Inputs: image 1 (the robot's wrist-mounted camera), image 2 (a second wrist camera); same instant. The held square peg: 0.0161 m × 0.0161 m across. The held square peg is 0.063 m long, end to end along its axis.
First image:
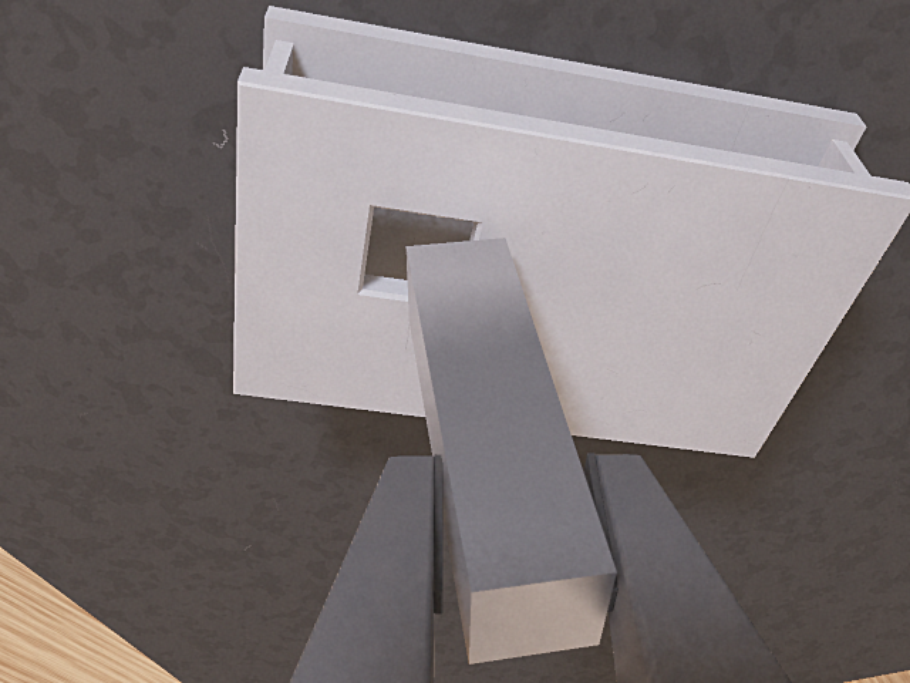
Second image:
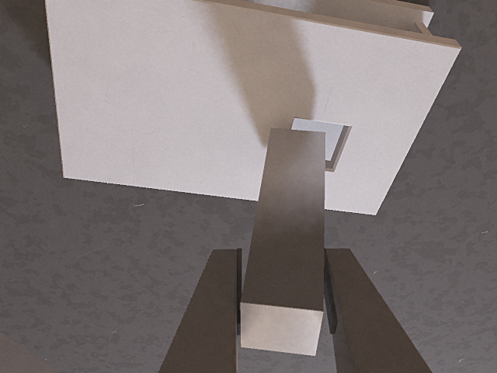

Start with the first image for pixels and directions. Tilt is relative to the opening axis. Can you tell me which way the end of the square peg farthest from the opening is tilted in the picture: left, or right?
Right
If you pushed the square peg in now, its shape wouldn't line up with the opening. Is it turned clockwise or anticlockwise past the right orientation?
It's turned anticlockwise past it.
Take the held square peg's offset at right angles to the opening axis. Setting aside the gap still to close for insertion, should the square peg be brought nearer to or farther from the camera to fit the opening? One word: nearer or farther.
nearer
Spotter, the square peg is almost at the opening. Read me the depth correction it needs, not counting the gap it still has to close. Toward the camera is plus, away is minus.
+1 mm
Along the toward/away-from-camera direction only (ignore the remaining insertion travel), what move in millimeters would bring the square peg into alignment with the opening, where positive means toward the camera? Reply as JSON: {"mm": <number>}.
{"mm": 1}
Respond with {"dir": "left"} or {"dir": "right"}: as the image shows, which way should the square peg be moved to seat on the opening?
{"dir": "left"}
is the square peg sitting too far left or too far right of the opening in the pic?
too far right
